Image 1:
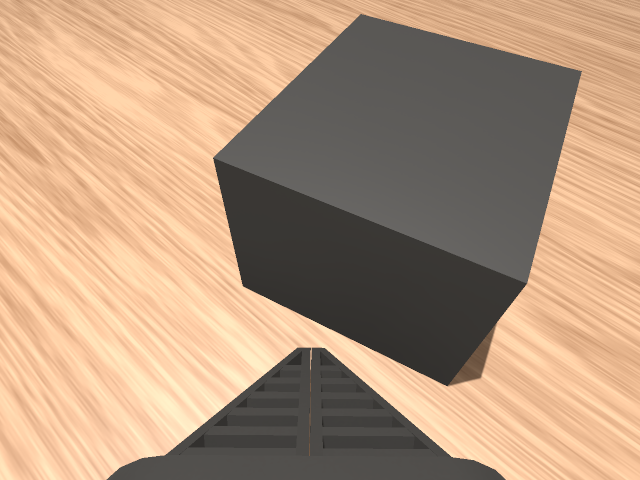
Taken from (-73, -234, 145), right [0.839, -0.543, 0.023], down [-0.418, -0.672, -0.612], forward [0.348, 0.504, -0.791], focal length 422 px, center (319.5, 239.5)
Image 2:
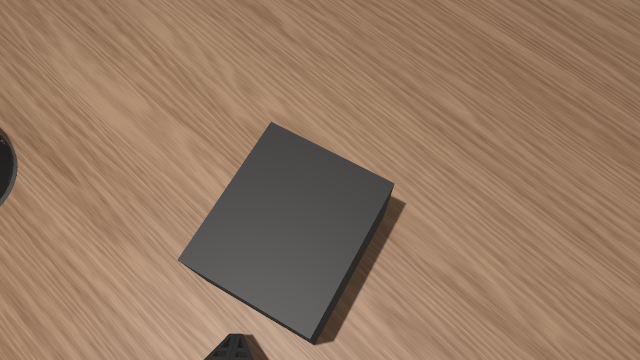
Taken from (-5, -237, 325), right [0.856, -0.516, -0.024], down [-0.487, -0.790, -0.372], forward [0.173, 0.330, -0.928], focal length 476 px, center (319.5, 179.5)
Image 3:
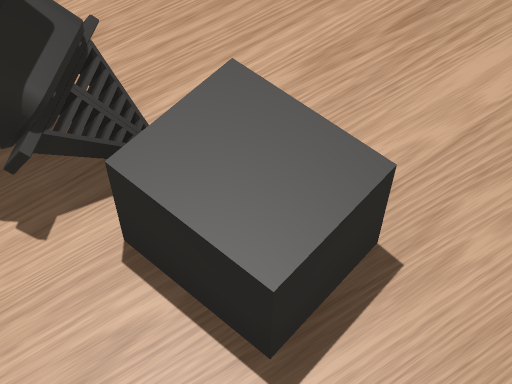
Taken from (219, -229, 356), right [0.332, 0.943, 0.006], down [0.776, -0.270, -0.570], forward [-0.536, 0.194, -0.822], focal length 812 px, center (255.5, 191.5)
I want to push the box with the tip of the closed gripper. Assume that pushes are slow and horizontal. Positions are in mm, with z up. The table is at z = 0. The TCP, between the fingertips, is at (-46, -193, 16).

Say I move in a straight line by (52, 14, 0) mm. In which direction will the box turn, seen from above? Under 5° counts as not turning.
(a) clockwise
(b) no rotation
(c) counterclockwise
c

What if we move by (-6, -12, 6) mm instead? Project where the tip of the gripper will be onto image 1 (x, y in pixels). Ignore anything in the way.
(315, 404)

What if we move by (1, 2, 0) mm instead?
(310, 359)
